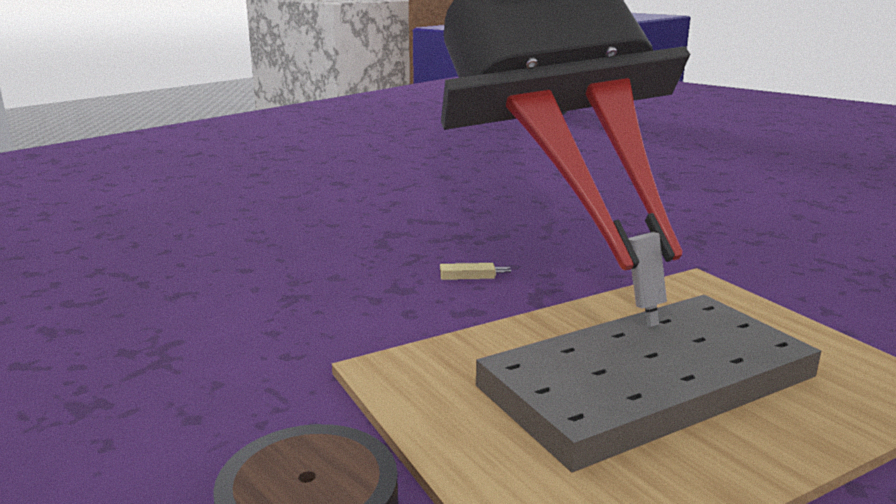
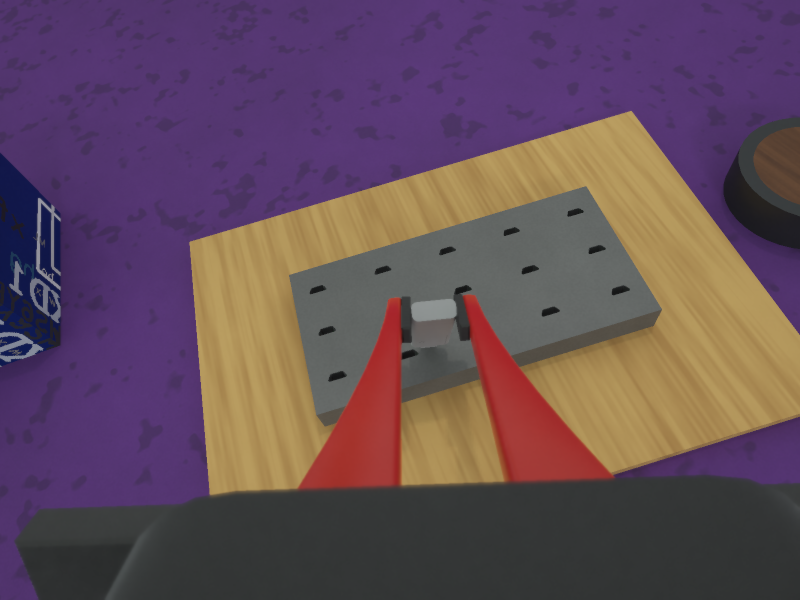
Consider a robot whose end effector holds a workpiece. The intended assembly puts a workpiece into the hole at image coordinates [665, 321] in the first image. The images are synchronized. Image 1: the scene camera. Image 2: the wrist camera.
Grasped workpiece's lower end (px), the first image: (654, 324)
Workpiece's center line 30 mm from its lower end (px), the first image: (644, 245)
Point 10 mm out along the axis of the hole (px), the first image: (668, 296)
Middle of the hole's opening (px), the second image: (408, 354)
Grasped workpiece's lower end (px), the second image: (428, 344)
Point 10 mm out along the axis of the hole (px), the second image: (404, 338)
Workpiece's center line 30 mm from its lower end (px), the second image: (433, 314)
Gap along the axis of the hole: 0.6 mm
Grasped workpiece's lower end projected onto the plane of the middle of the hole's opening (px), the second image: (428, 345)
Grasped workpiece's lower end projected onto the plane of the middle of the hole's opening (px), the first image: (653, 326)
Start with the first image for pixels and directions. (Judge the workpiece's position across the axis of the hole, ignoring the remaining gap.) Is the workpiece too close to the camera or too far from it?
Too close
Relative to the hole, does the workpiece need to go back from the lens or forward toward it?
Back from the lens, 5.3 mm.
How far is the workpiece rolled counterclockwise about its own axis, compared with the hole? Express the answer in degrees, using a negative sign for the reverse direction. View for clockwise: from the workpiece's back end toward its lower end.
-10
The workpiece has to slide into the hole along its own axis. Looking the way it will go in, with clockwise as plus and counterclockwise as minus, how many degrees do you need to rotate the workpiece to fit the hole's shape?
-10°
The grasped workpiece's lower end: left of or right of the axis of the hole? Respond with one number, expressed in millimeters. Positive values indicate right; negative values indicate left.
-3.9
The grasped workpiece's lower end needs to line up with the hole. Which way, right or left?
Right
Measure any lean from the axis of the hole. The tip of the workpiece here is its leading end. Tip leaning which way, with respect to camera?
Toward the camera.
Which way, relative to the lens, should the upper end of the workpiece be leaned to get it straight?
Toward the lens
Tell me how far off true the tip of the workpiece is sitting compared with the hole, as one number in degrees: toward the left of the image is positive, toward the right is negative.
-13°
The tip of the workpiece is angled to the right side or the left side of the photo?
It is angled to the right side.
